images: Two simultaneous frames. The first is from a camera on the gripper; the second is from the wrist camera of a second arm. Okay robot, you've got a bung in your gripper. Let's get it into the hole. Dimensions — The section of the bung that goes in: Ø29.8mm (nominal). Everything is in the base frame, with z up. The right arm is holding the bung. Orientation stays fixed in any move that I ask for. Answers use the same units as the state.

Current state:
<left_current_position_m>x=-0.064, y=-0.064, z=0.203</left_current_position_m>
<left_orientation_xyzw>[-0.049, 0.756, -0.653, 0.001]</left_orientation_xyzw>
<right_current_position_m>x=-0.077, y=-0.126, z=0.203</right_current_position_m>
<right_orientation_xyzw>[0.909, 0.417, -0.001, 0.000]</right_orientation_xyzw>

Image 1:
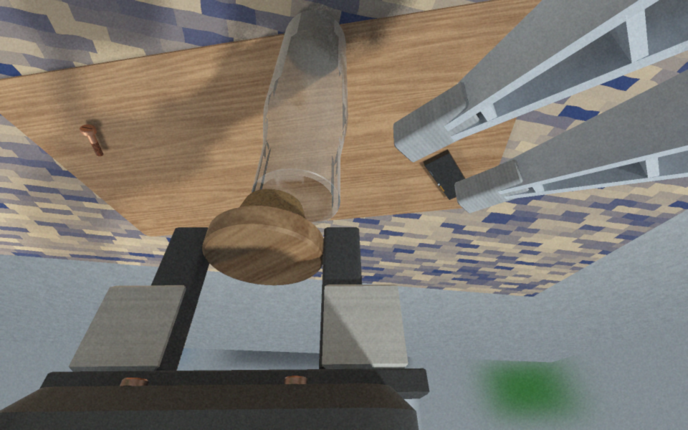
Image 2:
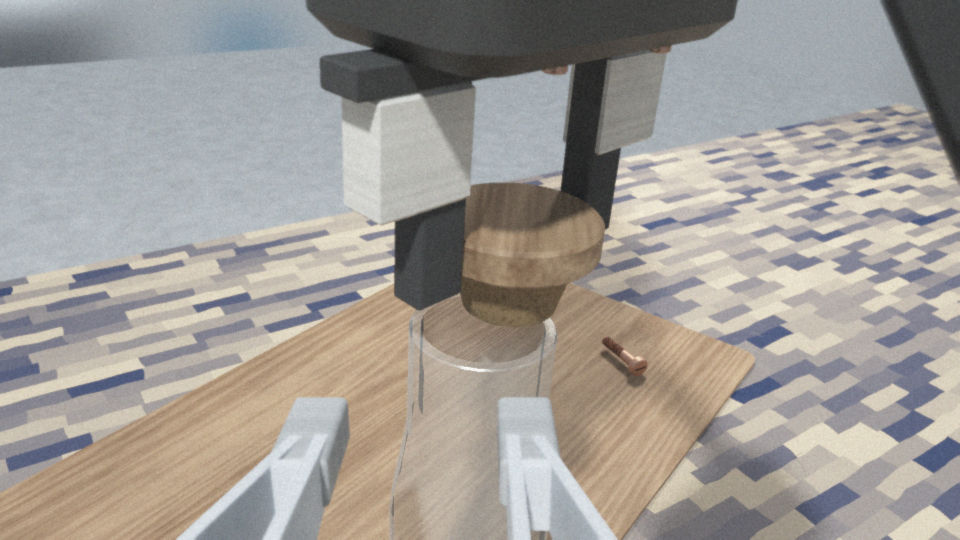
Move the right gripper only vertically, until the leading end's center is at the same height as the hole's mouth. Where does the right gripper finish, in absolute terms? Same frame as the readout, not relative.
x=-0.077, y=-0.126, z=0.199
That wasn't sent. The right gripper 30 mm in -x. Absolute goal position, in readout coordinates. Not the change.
x=-0.107, y=-0.126, z=0.203
